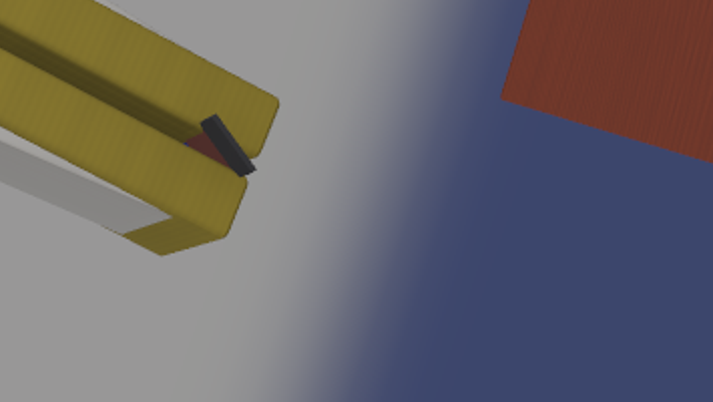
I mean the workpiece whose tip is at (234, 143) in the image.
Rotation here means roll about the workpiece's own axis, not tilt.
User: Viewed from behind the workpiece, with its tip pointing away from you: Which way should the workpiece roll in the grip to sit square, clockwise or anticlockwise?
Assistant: Clockwise
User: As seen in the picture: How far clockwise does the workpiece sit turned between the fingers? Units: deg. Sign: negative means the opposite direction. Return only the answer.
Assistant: 28
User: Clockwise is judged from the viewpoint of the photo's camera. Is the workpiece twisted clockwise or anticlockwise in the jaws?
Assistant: Clockwise
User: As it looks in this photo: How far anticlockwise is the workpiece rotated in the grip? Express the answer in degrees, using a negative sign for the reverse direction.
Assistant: -28
